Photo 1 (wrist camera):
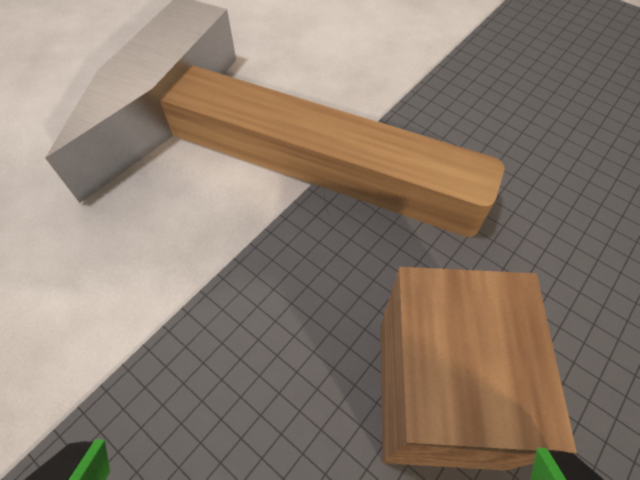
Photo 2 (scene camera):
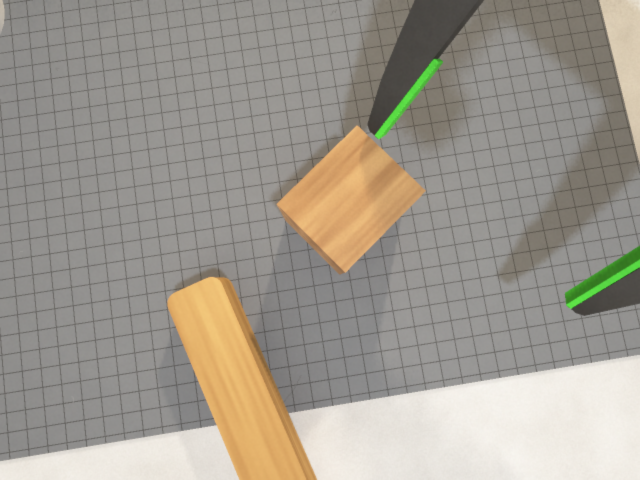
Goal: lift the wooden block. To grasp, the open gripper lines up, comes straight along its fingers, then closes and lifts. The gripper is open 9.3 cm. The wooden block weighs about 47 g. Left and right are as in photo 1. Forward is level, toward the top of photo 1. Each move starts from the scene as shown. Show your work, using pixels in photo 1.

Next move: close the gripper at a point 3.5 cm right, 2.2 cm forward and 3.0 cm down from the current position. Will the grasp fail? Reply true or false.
Open fingertips: (280, 385) and (588, 391)
Their height above the table: 1.7 cm
Way in: clear.
The fingers overlap it by 3.0 cm from their tips.
Width at the pads: 3.7 cm
Once gripped, the pads press on it head-on.
Weight: about 47 g
Center of mass: (455, 373)
The pads can hold that.
Answer: false

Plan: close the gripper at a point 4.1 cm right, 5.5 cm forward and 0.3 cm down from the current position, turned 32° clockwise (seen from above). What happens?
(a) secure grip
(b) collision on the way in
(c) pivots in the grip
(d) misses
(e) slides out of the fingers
Open fingertips: (325, 180) and (627, 333)
Their height above the table: 4.4 cm
Way in: clear.
The fingers overlap it by 0.7 cm from their tips.
They meet a corner or a slope.
That's too steep for friction to hold.
Answer: e

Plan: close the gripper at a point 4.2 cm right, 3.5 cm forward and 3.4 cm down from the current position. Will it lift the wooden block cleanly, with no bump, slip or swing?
Open fingertips: (307, 346) and (593, 352)
Their height above the table: 1.3 cm
Way in: clear.
The fingers overlap it by 4.7 cm from their tips.
Width at the pads: 3.7 cm
Once gripped, the pads press on it head-on.
Weight: about 47 g
Center of mass: (455, 373)
The pads can hold that.
Answer: Yes

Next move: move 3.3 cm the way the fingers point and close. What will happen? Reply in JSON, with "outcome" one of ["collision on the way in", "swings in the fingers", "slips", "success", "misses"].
Open fingertips: (160, 367) and (482, 373)
Their height above the table: 2.5 cm
Way in: a finger hits the wooden block at (549, 450).
Answer: {"outcome": "collision on the way in"}

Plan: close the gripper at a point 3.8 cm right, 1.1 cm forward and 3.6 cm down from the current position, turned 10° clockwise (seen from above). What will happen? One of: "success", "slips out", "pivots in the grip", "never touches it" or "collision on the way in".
Open fingertips: (295, 400) and (608, 466)
Their height above the table: 1.1 cm
Way in: clear.
The fingers overlap it by 1.8 cm from their tips.
Width at the pads: 3.8 cm
Once gripped, the pads press on it head-on.
Weight: about 47 g
Center of mass: (455, 373)
The pads can hold that.
Answer: success

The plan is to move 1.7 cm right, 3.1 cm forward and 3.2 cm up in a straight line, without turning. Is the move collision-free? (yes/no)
Path of the gripper's tip: (319, 459) to (409, 263)
Height above the table: 4.7 cm to 7.9 cm
Nothing is in the way.
Answer: yes
